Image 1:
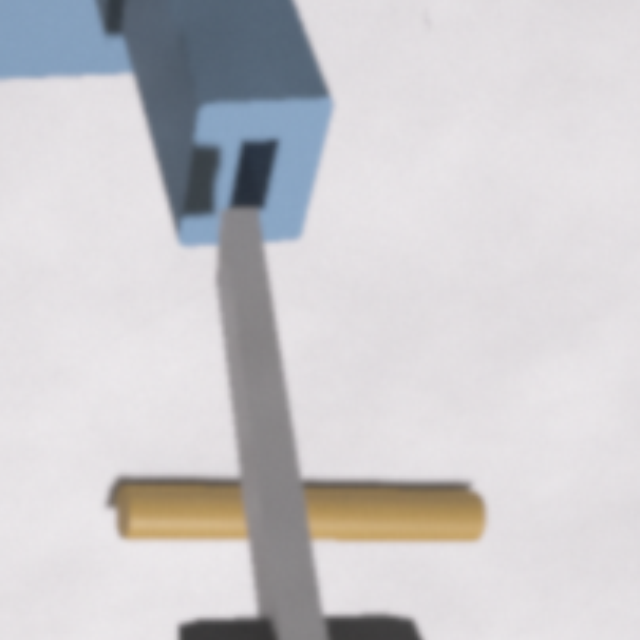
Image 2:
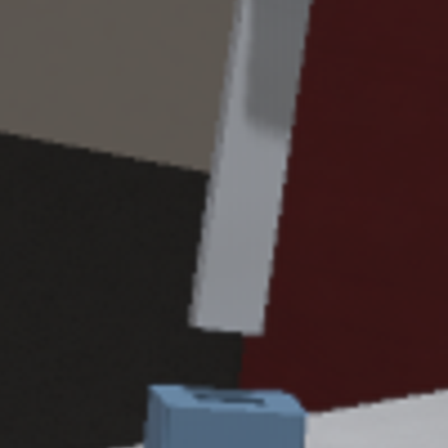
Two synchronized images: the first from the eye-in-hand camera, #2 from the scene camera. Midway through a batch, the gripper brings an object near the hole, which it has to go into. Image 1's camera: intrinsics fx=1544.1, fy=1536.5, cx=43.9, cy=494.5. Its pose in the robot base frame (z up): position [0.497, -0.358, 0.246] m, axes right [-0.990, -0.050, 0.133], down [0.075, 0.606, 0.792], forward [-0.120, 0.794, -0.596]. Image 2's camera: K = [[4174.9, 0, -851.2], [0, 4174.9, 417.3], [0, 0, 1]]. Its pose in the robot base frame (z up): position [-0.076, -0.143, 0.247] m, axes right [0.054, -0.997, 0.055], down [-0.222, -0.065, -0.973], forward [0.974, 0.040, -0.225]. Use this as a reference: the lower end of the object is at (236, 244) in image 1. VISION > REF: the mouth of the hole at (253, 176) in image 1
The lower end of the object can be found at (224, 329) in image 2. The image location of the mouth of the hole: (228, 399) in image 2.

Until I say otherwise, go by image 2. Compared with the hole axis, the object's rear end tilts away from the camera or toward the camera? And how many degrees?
8° away
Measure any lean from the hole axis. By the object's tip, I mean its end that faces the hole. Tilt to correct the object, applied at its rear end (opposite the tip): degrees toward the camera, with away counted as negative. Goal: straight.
8°
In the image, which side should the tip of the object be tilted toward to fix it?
Right
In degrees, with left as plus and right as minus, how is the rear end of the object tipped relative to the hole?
-2°
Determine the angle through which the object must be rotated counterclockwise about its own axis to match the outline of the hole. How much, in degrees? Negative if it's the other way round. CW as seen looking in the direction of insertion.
-4
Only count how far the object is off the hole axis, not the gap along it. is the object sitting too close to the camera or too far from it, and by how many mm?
too far from the camera, 3.1 mm
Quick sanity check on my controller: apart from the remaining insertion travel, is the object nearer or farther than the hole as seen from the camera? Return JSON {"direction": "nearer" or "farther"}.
{"direction": "farther"}
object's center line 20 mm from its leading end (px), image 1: (258, 397)
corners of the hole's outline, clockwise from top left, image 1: (241, 140), (279, 138), (264, 209), (227, 211)
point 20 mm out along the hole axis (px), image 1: (301, 325)
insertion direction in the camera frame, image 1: [-0.13, -0.79, 0.60]
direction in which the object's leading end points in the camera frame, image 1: [-0.01, -0.76, 0.65]
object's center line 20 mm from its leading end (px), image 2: (247, 176)
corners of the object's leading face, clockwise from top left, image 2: (188, 324), (253, 332), (260, 334), (195, 327)
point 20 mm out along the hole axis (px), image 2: (246, 247)
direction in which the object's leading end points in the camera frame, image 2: [-0.12, 0.99, 0.10]
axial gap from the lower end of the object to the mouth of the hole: 8.5 mm
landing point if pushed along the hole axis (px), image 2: (217, 393)
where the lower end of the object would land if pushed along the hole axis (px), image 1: (218, 184)
